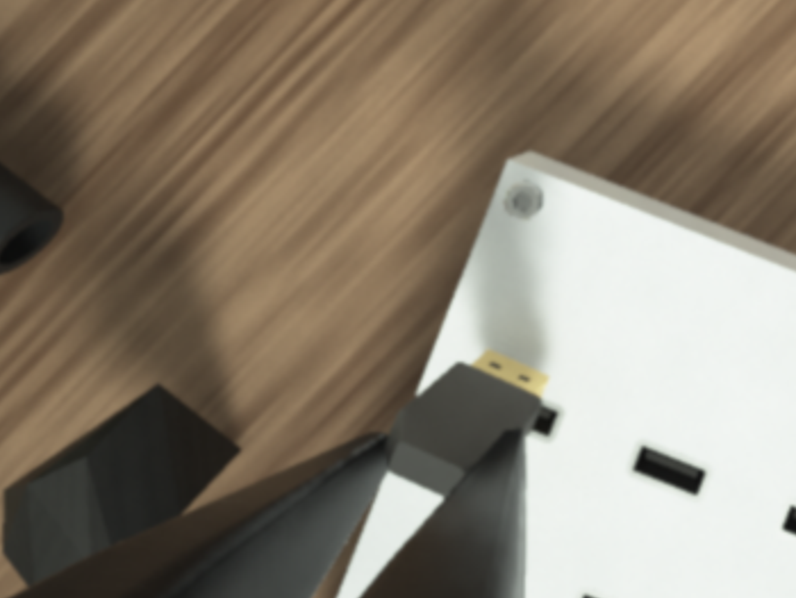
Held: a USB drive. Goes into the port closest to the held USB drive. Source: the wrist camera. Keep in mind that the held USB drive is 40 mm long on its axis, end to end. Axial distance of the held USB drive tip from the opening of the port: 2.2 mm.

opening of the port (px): [521, 411]
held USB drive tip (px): [514, 373]
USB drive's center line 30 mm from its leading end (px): [452, 441]
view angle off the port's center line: 24°
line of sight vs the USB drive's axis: 23°
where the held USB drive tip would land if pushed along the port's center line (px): [517, 369]

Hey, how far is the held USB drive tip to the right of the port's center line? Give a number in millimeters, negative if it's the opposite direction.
-0.7

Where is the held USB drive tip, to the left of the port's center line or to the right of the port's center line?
left

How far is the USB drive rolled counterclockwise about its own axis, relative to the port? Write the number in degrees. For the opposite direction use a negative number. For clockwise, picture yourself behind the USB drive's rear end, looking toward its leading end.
-1

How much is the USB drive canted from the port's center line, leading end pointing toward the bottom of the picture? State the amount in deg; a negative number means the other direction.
1

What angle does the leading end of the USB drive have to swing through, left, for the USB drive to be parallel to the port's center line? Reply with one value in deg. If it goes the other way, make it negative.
2

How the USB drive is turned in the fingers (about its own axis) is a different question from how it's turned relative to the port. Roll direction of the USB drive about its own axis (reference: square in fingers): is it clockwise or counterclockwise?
clockwise

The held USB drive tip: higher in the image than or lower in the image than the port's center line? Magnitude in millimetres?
higher, 7.3 mm
